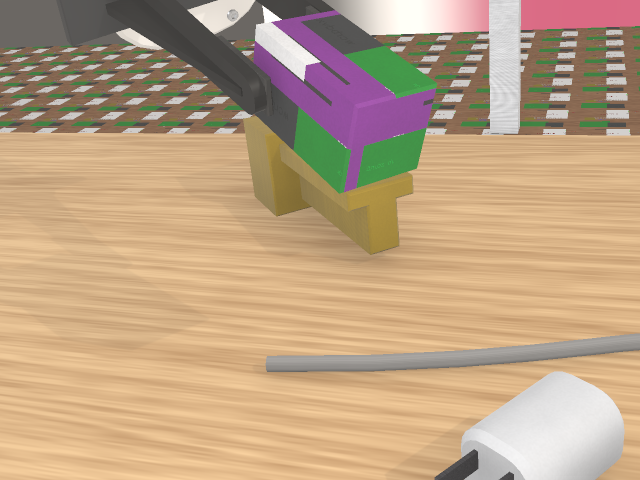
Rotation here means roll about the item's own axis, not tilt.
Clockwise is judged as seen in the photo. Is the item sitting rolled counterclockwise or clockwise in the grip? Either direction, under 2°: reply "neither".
clockwise
